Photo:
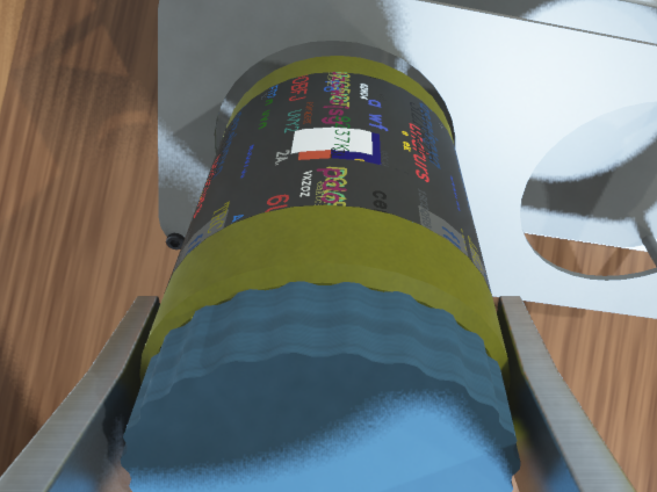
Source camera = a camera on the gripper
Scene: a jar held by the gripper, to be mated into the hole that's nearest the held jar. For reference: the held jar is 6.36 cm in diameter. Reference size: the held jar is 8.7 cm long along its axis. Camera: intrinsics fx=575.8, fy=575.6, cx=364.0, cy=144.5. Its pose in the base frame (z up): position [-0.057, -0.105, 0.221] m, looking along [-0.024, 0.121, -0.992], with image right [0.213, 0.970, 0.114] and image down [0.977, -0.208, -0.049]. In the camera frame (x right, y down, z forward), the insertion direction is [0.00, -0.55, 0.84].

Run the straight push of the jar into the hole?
Yes. It's lined up and straight, so guide it straight in.

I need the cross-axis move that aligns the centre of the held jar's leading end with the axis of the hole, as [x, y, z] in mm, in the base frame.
[-1.2, -0.9, 0.6]

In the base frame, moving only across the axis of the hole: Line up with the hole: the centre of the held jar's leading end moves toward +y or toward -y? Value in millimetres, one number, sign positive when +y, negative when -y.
-0.9

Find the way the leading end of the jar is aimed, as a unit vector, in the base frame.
[-0.56, 0.21, -0.80]
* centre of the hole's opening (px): [335, 152]
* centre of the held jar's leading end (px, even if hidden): [339, 156]
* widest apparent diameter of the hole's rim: 241 px
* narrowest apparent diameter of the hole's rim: 200 px
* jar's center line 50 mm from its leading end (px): [332, 292]
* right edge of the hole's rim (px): [453, 160]
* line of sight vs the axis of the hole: 34°

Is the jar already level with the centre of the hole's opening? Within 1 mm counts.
yes
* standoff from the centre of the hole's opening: 0.3 mm
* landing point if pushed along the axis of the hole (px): [339, 156]
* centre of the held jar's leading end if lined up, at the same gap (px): [335, 153]
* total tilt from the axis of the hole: 0°
